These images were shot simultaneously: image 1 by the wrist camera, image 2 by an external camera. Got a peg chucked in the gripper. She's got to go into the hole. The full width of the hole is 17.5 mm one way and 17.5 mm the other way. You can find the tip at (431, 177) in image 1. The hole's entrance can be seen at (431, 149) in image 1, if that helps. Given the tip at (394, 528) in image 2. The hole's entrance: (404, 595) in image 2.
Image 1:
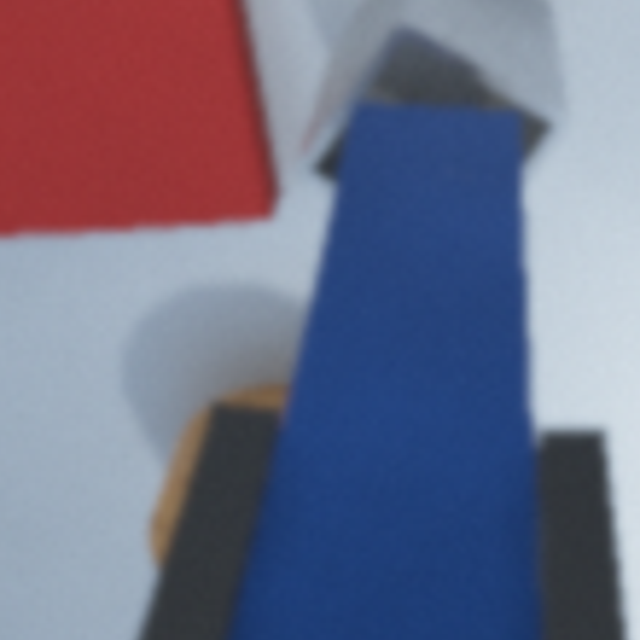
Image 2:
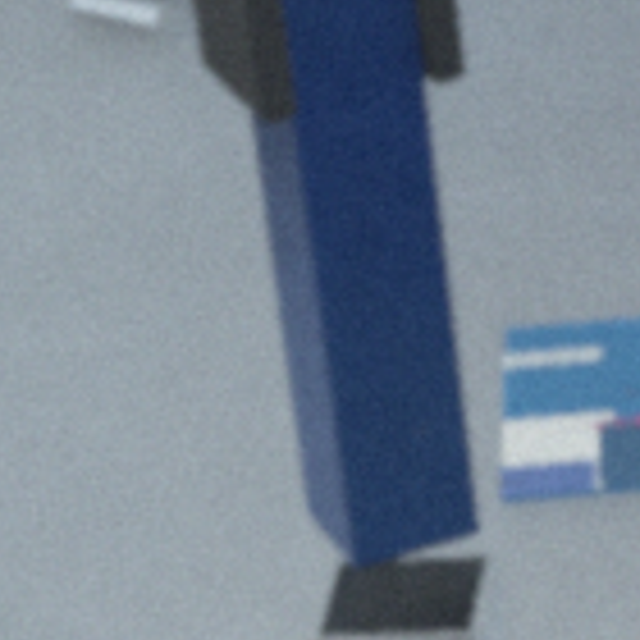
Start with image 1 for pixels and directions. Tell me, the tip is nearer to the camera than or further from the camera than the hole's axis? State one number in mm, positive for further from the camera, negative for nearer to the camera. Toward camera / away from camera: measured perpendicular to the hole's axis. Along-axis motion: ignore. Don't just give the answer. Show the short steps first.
Image 1: tip at (431, 177), hole at (431, 149)
Image 2: tip at (394, 528), hole at (404, 595)
Let g be the gap along the axis, d the offset away from image 1's camera, and s the offset to the right in image 1
s ≈ 0.1 mm
In image 1 it looks 2.7 mm out along the axis: 0.4 g + 0.92 d = 2.7
In image 2 it looks 7.9 mm out along the axis: 0.87 g - 0.47 d + 0.15 s = 7.9
Solving: g = 8.6 mm, d = -0.8 mm
So: -0.8

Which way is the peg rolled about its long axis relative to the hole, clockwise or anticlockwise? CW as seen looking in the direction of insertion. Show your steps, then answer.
Across its tip, its midline runs from (356, 171) to (505, 181)
Matched to the hole, that would run from (368, 140) to (493, 212)
So it's rolled about 29° anticlockwise
So: anticlockwise

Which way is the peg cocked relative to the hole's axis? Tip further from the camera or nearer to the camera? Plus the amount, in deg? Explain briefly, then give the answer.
Tip at (431, 177)
50 mm back along its center line: (404, 472)
If it were straight, that would be at (404, 472)
The difference has a component of 0.0 px further from the camera
At about 11.64 px/mm, that's 0.0 / 11.64 = 0.0 mm
Its rear end leans asin(0.0 / 50) = 0° that way
So: 0°

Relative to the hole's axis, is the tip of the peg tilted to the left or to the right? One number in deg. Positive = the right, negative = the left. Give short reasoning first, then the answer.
Tip at (431, 177)
50 mm back along its center line: (404, 472)
If it were straight, that would be at (404, 472)
The difference has a component of 0.0 px to the left
At about 15.27 px/mm, that's 0.0 / 15.27 = 0.0 mm
Its rear end leans asin(0.0 / 50) = 0° that way
So: 0
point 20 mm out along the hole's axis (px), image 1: (424, 237)
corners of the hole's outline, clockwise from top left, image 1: (405, 37), (555, 124), (457, 254), (309, 170)
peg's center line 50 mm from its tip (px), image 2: (342, 136)
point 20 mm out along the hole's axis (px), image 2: (384, 445)
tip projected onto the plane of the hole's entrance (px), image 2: (402, 592)
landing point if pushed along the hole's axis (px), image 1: (434, 142)
